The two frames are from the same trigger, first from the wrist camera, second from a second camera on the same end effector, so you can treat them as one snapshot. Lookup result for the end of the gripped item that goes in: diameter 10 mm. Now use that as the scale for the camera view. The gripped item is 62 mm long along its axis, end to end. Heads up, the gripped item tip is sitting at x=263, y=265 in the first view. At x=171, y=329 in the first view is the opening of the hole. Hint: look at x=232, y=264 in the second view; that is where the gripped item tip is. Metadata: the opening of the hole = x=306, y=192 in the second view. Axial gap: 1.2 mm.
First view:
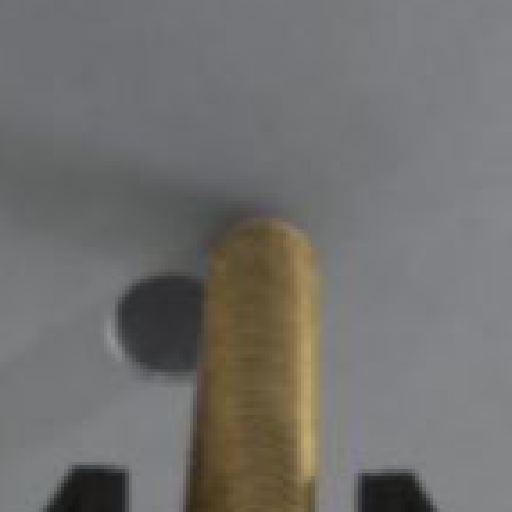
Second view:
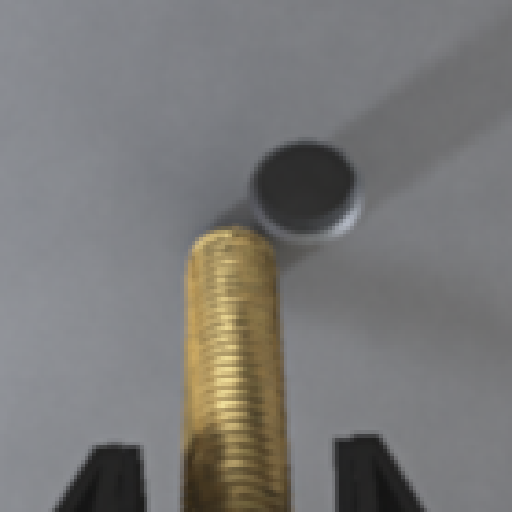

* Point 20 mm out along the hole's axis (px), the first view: x=161, y=450
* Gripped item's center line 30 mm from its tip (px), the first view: x=252, y=442
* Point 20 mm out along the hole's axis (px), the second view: x=311, y=286
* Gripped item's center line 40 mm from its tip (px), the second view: x=236, y=498
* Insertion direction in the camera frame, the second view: [0.00, -0.50, 0.86]
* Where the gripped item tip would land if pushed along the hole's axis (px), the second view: x=232, y=259
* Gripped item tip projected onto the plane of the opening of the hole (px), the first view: x=263, y=258
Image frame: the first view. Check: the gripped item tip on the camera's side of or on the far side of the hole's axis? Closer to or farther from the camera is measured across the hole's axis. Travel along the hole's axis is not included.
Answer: Camera's side
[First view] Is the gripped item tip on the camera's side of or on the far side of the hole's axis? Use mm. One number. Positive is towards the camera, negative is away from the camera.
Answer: 8.0
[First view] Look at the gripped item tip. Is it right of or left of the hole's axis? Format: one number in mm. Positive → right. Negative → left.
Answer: 8.2
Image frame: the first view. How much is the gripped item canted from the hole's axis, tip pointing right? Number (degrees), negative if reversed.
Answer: 1
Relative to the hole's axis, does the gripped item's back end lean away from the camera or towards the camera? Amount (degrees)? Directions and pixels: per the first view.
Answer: Towards, 2 degrees
